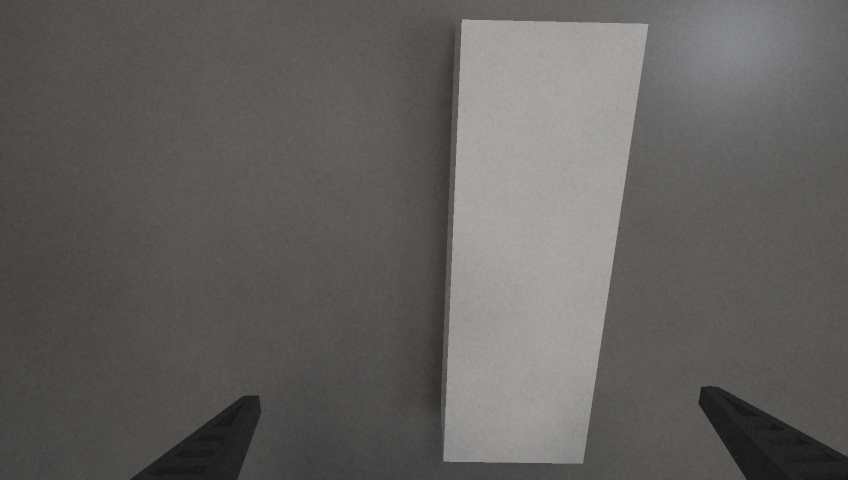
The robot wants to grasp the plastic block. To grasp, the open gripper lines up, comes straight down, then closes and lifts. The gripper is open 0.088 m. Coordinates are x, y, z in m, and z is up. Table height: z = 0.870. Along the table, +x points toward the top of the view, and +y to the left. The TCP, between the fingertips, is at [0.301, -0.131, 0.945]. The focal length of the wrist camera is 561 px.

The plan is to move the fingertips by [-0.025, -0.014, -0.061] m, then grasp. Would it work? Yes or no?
Yes

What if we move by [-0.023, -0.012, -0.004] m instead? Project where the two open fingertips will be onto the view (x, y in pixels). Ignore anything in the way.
[329, 477] and [727, 470]

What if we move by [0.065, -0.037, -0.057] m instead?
[440, 53] and [784, 46]

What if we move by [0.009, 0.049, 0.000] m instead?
[5, 363] and [457, 354]
